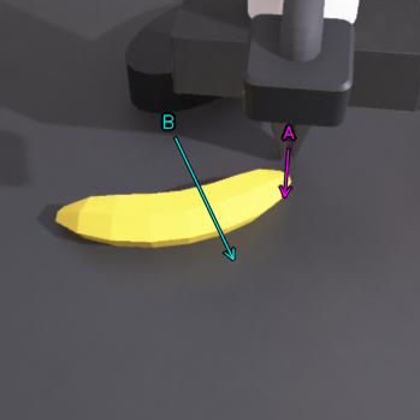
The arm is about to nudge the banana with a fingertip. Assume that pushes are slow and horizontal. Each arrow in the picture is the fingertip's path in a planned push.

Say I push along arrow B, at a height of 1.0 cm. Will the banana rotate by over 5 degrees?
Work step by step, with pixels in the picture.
The push goes from [175, 137] to [233, 259].
In the picture, it goes mostly down.
The center of mass is at [182, 211].
The push's line passes right of the center of mass.
Pushing down, right of the center of mass, turns it clockwise.
Answer: Yes.
